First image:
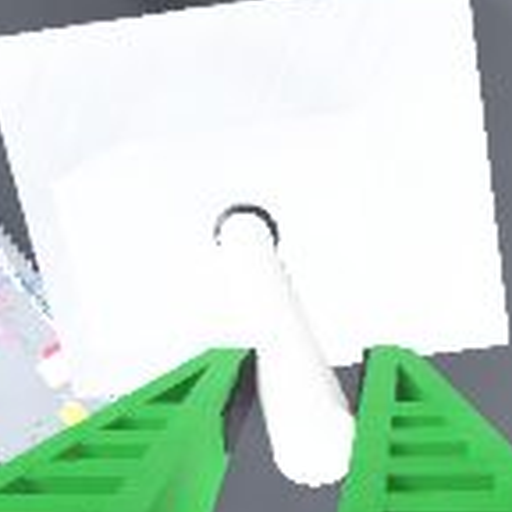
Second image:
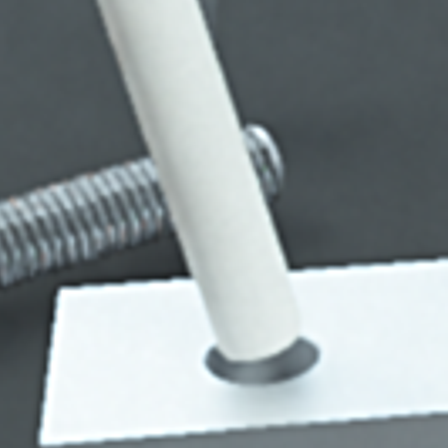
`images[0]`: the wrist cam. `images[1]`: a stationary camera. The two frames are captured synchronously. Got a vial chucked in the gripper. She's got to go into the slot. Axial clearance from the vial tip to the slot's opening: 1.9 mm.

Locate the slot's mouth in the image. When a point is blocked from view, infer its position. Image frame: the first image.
(246, 235)
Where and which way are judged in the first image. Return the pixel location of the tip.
(244, 237)
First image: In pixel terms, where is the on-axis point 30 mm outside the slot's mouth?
(215, 280)
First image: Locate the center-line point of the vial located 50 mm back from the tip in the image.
(274, 320)
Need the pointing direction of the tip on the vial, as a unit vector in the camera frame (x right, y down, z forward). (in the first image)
[-0.24, -0.34, 0.91]
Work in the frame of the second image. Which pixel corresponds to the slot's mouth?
(262, 356)
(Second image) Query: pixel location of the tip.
(262, 339)
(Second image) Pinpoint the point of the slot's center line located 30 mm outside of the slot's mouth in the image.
(244, 81)
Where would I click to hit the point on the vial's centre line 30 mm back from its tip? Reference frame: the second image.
(171, 72)
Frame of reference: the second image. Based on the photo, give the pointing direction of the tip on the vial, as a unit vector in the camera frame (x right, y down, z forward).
[0.24, 0.92, 0.32]
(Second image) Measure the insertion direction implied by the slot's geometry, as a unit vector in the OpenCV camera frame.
[0.01, 0.95, 0.32]
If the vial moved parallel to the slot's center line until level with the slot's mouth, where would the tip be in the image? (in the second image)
(263, 357)
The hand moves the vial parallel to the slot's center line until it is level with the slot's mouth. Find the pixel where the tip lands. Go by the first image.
(246, 234)
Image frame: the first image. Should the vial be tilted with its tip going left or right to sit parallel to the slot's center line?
right
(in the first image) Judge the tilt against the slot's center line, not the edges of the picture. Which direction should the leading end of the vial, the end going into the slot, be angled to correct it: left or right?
right
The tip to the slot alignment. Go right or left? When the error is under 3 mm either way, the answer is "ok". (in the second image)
ok
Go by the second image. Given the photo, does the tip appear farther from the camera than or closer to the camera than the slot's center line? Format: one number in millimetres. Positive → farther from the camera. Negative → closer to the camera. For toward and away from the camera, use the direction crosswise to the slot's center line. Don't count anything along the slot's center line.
-0.2
